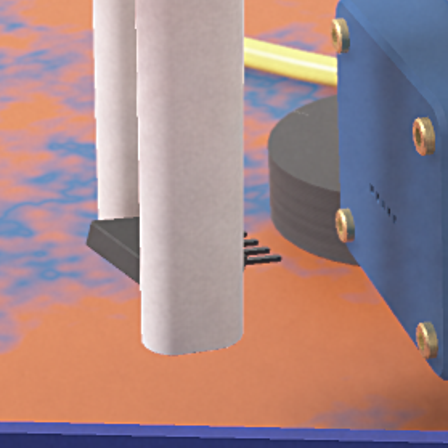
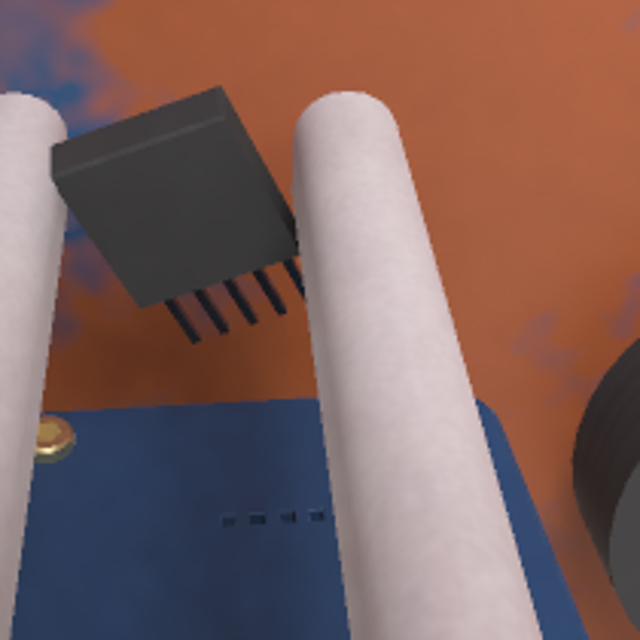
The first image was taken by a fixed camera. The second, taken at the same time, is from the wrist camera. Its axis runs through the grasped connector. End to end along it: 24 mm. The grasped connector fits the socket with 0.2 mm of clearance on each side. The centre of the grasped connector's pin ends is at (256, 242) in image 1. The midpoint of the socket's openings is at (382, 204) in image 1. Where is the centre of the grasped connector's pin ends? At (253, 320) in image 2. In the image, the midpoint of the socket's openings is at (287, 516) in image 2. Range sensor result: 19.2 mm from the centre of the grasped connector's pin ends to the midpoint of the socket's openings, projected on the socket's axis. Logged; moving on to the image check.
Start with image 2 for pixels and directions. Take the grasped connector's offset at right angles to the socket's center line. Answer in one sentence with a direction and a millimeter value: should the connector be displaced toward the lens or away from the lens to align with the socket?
It should be displaced 1 mm toward the lens.

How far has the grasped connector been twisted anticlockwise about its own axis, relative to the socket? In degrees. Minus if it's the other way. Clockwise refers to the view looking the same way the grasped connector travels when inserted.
-4

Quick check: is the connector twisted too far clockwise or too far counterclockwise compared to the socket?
clockwise

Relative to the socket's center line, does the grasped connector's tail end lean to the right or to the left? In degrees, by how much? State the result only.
Left, 21°

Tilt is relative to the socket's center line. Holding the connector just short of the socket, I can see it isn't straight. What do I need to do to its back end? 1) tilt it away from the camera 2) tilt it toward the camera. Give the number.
1

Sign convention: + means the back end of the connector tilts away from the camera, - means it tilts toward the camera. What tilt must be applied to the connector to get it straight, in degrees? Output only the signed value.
+20
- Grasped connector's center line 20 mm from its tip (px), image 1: (142, 252)
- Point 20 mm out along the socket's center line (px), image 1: (244, 226)
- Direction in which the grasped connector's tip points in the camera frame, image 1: [0.70, -0.03, 0.71]
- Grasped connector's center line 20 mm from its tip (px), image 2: (157, 166)
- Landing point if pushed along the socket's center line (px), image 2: (250, 509)
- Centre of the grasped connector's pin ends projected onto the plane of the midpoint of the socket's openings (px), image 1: (389, 220)

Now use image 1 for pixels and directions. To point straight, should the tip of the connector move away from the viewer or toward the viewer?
toward

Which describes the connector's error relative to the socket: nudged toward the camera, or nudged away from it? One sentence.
It's nudged toward the camera.

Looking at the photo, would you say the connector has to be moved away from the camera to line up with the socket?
Yes
